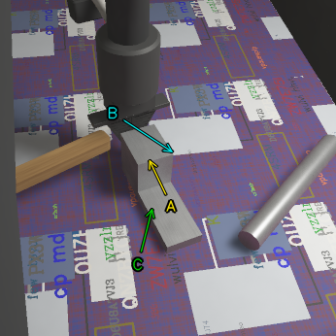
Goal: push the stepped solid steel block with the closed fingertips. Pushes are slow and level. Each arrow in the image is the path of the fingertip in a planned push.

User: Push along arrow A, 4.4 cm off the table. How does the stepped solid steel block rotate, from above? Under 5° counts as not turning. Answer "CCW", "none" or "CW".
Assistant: none
